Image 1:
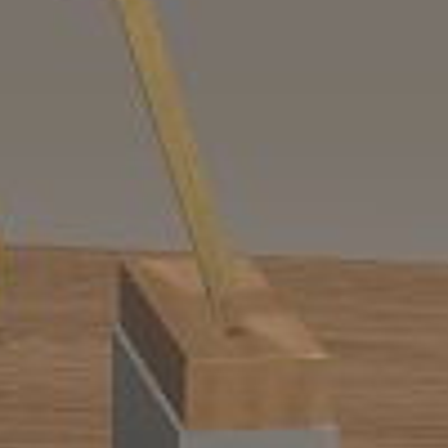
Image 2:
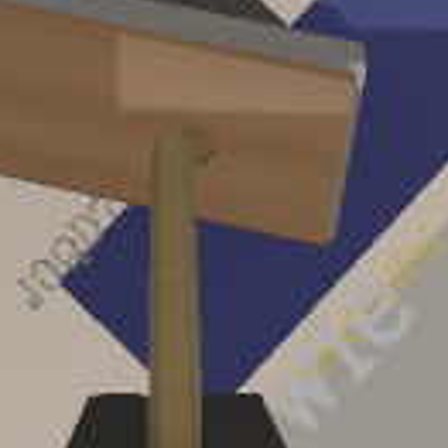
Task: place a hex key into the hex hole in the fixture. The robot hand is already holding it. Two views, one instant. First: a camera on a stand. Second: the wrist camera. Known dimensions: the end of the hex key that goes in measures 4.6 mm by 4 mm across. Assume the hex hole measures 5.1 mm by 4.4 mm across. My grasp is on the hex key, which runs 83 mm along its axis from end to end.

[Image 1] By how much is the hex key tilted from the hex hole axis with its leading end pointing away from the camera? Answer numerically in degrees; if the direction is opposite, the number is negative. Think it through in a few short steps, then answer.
If it were straight, the hex key would be seen about 79° from end-on
It's seen about 67° from end-on
Its back end leans 79 - 67 = 12° toward the camera, so its leading end points away from the camera
Answer: +12
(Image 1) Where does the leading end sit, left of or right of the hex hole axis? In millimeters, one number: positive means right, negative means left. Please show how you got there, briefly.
Leading end at (225, 296), hex hole at (228, 332)
Gap along the axis ≈ 4.4 mm
Pushed straight in, it lands at (225, 329)
Its miss has a component of 2.6 px left
Scale that way ≈ 7.54 px/mm
Offset = 2.6 / 7.54 = 0.3 mm
Answer: -0.3
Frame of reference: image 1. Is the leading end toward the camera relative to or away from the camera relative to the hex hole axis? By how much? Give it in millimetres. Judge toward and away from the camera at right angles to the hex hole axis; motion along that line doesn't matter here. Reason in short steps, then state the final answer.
Leading end at (225, 296), hex hole at (228, 332)
Gap along the axis ≈ 4.4 mm
Pushed straight in, it lands at (225, 329)
Its miss has a component of 3.0 px away from the camera
Scale that way ≈ 1.55 px/mm
Offset = 3.0 / 1.55 = 1.9 mm
Answer: Away, 1.9 mm
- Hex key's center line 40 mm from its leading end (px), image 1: (138, 20)
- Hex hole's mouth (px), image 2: (193, 146)
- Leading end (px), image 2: (172, 149)
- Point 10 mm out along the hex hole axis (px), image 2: (185, 161)
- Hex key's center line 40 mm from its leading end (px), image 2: (174, 378)
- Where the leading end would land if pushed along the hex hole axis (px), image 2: (176, 142)
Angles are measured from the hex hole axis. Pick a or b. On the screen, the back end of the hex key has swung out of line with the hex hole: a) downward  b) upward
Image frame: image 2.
a
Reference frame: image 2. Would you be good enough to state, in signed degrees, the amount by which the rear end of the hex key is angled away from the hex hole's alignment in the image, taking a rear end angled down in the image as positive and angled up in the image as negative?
+19°
